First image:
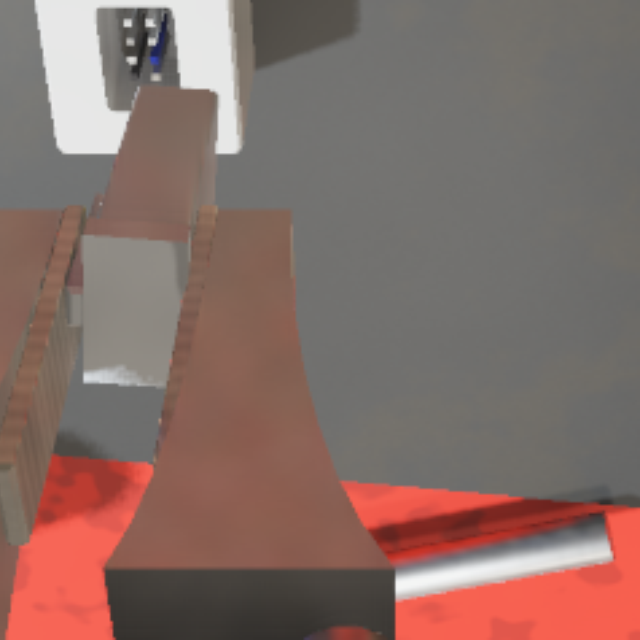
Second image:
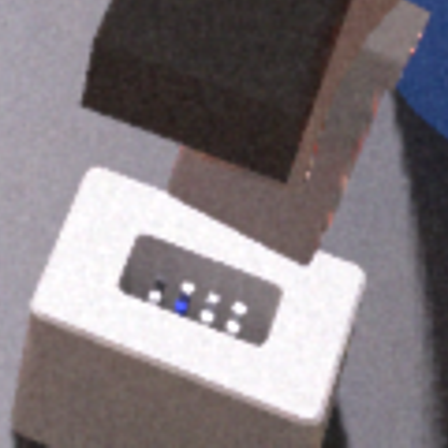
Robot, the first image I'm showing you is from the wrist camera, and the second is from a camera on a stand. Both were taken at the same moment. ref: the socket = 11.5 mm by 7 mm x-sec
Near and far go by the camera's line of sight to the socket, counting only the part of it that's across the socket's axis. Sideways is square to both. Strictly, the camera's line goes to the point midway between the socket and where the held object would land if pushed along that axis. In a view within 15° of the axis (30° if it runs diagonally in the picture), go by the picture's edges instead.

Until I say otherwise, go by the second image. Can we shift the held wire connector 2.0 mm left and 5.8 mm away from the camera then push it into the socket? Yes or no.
No. Swing the held wire connector's tail end 5 degrees left, pivoting on its tip. Twist it 5 degrees counterclockwise, as seen from its tail end. Then make that move, and slide it straight in.
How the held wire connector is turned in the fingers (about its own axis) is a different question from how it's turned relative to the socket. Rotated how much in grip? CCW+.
-5°
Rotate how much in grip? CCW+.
+5°
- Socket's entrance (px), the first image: (139, 60)
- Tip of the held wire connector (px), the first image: (177, 144)
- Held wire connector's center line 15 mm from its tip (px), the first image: (149, 254)
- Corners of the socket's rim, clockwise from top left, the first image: (93, 6), (173, 6), (183, 111), (107, 111)
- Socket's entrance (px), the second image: (200, 288)
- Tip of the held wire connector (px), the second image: (248, 206)
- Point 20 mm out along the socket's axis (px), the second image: (241, 101)
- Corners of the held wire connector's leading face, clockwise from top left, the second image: (191, 141), (335, 216), (306, 273), (161, 195)
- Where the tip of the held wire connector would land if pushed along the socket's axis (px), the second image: (214, 352)
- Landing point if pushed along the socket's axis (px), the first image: (199, 36)
